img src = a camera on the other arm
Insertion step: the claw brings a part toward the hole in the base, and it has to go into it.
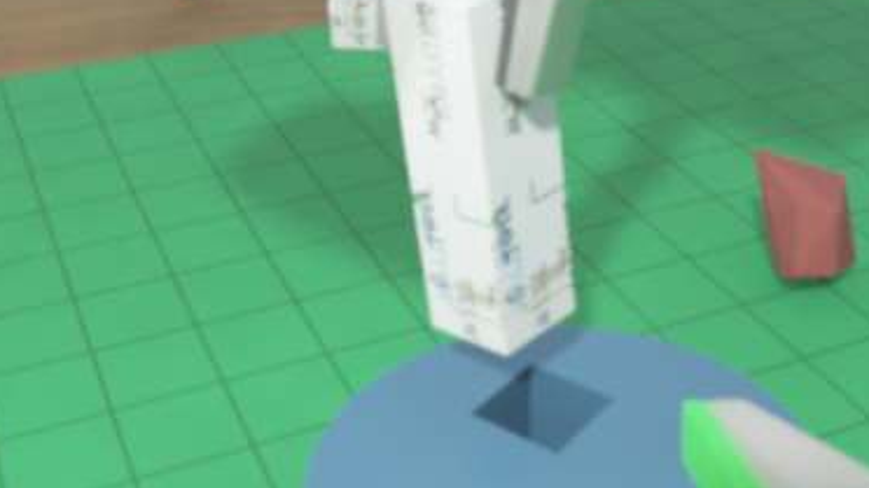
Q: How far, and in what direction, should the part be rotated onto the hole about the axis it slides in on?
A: 6 degrees counterclockwise

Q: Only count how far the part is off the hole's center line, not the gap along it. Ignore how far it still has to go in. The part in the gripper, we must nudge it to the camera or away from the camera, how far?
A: To the camera, 3.1 mm.

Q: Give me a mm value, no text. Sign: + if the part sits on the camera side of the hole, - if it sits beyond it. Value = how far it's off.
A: -3.1

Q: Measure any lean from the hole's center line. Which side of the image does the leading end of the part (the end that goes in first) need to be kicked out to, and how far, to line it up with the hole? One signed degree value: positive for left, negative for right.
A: 6°

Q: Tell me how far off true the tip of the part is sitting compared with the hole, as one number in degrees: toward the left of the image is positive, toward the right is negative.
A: -6°

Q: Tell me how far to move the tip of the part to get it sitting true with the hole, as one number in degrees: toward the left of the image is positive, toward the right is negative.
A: 6°

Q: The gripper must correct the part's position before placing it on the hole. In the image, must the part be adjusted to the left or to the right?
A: To the right

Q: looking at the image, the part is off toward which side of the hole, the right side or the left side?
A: the left side

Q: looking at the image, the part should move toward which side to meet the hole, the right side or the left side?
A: the right side

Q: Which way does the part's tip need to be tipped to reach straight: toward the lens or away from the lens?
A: Away from the lens, by 4°.

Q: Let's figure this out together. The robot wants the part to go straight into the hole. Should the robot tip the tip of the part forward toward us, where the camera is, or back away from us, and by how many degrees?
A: Back away from us, 4 degrees.

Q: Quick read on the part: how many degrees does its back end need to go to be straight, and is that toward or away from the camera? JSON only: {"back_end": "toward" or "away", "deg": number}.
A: {"back_end": "toward", "deg": 4}
